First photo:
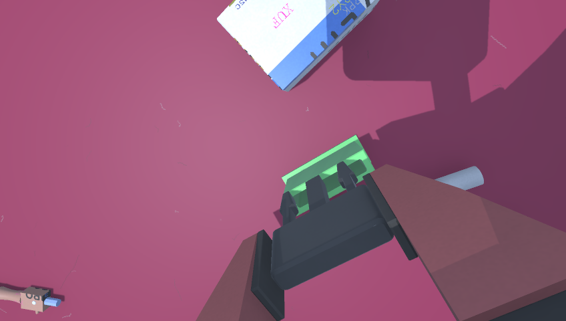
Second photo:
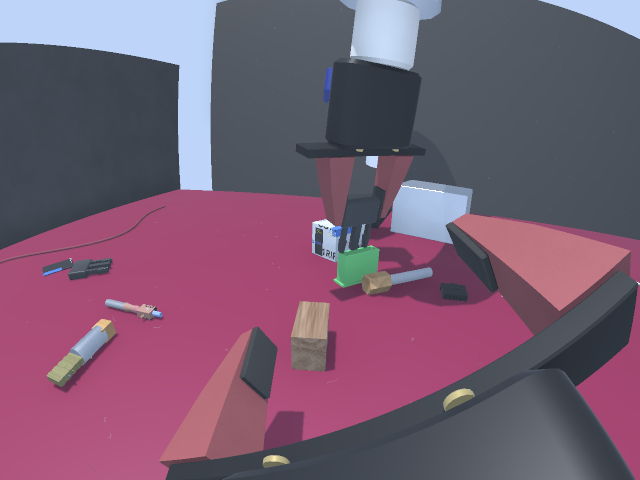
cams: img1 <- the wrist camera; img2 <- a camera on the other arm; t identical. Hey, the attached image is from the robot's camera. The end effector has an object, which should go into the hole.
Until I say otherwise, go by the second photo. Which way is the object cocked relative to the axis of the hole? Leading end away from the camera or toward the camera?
away
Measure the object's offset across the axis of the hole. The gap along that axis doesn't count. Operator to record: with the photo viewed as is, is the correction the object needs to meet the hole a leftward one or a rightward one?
Rightward
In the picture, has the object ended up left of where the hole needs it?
Yes
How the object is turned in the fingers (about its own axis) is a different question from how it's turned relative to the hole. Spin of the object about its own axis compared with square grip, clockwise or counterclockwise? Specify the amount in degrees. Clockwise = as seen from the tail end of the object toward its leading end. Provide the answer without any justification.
0°
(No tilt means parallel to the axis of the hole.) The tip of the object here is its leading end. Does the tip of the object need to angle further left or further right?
Further right
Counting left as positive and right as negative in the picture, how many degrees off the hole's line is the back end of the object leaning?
-6°
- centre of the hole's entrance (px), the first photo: [329, 183]
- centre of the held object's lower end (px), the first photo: [315, 182]
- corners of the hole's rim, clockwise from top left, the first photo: [291, 196], [360, 158], [367, 170], [299, 208]
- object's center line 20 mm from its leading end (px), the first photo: [320, 209]
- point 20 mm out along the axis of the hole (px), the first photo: [333, 199]
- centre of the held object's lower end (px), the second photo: [352, 248]
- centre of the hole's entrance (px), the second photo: [359, 250]
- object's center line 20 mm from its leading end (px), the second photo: [356, 227]
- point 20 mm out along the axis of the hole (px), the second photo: [361, 227]
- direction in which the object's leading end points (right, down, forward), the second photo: [-0.10, 0.86, 0.50]
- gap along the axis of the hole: 1 mm
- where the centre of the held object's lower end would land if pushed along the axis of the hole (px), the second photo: [352, 250]
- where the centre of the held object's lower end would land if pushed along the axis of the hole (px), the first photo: [315, 182]
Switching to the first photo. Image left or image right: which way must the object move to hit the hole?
Image right
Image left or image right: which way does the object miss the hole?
Image left
